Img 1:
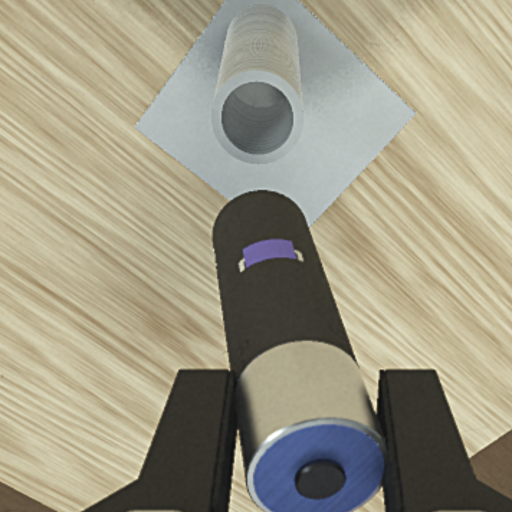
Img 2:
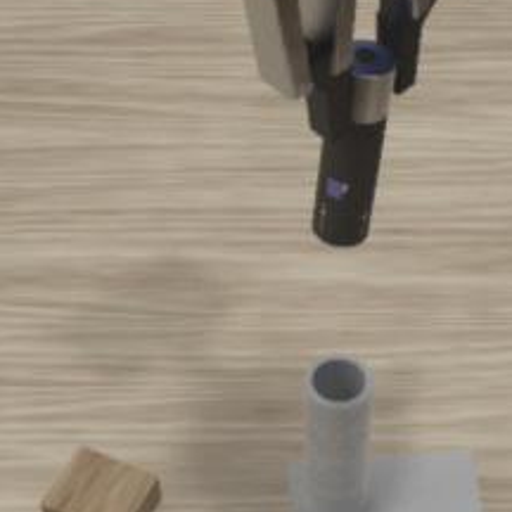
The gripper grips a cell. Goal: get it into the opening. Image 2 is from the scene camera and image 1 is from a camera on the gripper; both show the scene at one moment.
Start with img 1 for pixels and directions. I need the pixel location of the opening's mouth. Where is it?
x=257, y=119
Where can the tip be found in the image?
x=260, y=234
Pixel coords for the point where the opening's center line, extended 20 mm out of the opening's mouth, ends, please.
x=255, y=146
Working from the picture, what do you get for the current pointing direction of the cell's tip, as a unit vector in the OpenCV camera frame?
[-0.15, -0.63, 0.76]
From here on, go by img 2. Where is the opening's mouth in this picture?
x=338, y=380
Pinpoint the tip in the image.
x=340, y=229
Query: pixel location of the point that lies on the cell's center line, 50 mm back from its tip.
x=358, y=100
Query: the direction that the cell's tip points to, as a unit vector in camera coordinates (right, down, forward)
[-0.17, 0.61, 0.77]
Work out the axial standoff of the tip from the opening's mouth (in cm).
7.40 cm
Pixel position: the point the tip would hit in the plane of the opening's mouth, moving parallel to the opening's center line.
x=336, y=371
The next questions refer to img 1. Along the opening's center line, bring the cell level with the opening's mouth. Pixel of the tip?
x=265, y=106
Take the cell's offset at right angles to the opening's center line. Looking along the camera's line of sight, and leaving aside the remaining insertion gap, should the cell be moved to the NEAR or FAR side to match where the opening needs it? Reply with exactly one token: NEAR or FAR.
FAR
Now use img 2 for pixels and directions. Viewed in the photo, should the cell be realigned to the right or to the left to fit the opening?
Right
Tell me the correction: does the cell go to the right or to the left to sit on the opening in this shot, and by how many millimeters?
To the right, 1.0 millimeters
